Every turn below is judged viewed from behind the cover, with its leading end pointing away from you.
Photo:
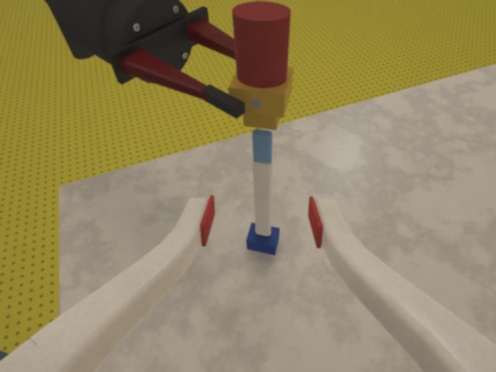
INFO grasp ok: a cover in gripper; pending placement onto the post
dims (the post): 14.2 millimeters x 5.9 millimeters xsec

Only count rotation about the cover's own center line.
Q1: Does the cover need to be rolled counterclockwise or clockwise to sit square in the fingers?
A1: clockwise
